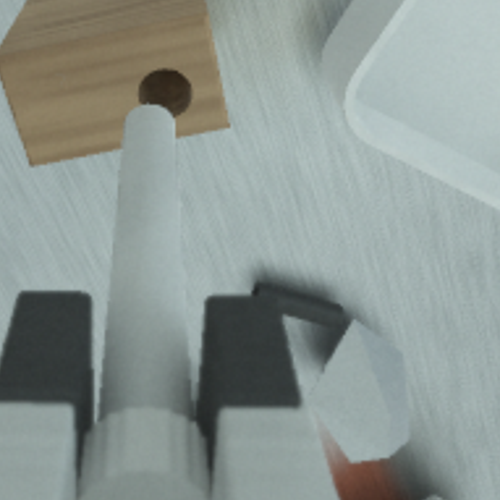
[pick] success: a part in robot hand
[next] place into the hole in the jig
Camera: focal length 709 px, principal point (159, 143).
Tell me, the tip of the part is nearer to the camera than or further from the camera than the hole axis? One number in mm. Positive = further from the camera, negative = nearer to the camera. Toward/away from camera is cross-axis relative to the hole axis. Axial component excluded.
3.2
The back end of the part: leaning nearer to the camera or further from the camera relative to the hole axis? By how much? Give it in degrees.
0°
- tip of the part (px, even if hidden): (149, 125)
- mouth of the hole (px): (165, 94)
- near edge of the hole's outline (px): (165, 68)
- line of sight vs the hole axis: 23°
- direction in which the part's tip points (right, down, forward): [-0.01, -0.46, 0.89]
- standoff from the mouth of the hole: 9.3 mm
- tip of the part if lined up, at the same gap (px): (165, 111)
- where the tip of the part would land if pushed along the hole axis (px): (149, 107)
